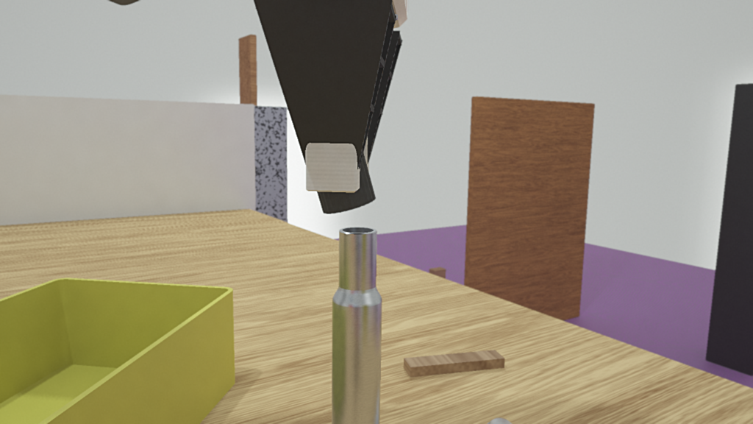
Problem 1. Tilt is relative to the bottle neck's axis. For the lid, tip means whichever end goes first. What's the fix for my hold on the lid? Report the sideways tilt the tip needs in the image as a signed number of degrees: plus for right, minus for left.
-16°

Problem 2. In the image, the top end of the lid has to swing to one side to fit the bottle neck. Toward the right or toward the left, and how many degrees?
Toward the right, 16°

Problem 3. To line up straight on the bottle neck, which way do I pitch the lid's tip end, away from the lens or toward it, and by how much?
Toward the lens, 3°

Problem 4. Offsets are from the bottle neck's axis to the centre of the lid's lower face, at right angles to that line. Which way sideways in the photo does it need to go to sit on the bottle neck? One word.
right

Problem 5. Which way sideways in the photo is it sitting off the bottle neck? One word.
left

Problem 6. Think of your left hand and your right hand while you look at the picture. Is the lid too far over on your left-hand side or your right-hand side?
It's too far over on the left-hand side.

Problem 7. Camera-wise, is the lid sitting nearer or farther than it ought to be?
nearer
